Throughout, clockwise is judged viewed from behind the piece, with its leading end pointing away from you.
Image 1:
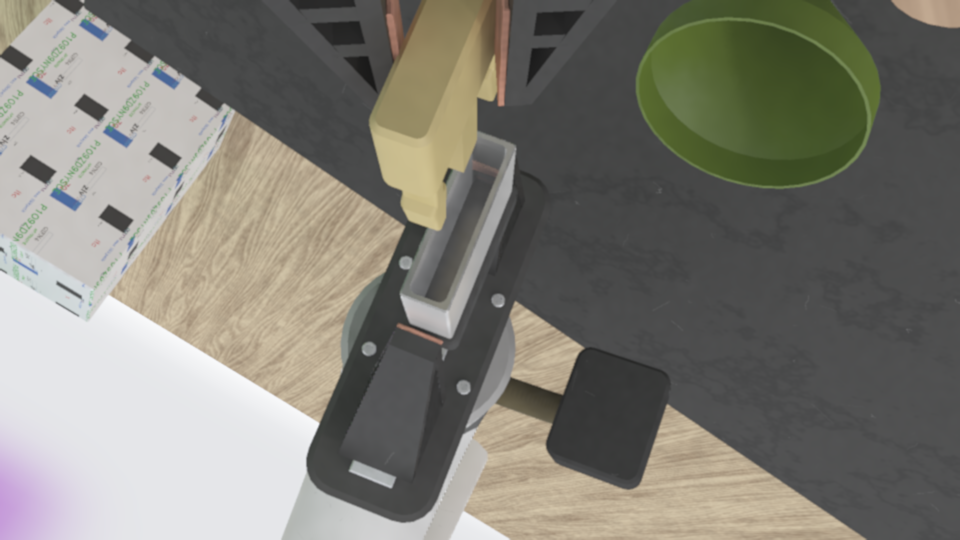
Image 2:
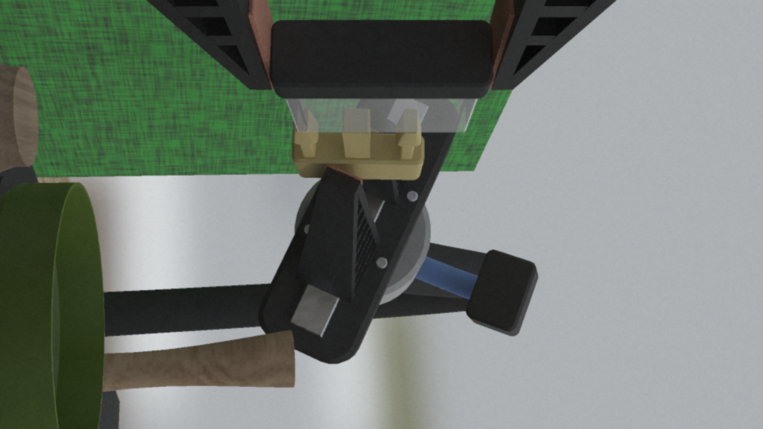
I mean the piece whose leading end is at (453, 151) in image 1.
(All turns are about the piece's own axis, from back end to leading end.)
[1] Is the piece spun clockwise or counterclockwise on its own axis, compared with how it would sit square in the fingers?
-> Clockwise

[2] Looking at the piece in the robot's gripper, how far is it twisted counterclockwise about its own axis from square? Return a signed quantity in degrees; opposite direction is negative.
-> -24
